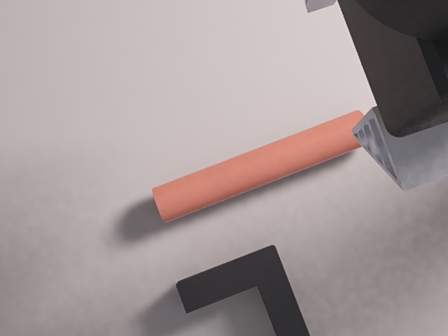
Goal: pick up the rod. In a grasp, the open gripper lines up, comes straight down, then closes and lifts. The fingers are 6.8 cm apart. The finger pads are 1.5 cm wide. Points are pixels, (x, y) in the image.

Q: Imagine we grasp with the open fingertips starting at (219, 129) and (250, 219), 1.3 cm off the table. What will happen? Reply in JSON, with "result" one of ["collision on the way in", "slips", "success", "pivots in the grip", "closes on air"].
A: {"result": "success"}
